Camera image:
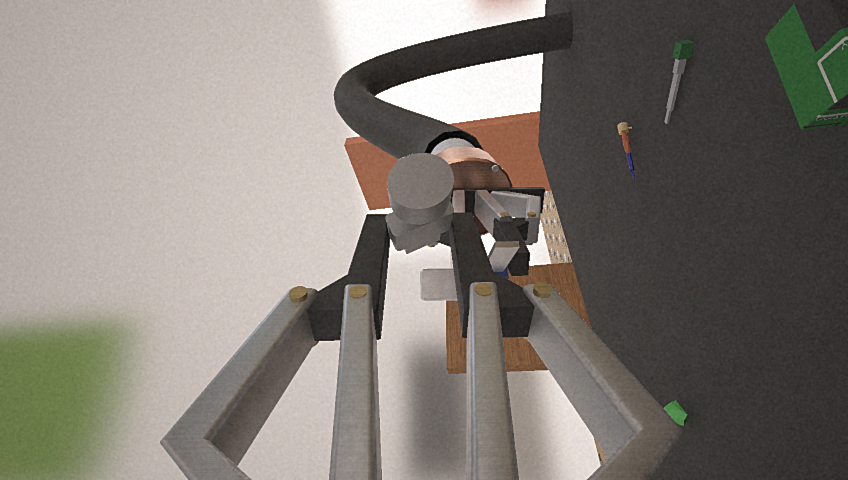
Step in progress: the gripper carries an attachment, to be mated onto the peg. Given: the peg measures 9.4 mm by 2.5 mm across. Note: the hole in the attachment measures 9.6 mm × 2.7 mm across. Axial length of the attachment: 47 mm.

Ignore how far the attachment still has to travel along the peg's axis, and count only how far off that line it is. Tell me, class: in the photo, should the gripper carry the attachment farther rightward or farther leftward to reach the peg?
It should carry it farther rightward.
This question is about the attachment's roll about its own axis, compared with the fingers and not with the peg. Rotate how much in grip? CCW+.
-23.8°
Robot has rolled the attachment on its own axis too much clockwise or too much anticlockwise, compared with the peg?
anticlockwise
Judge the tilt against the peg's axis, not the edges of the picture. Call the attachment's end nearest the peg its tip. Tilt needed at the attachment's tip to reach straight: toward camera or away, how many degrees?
Toward, 2.0°
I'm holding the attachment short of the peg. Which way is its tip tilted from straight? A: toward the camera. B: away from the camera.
B
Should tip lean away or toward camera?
toward
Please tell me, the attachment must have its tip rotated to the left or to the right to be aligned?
To the right.
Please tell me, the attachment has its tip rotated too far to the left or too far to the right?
Too far to the left.
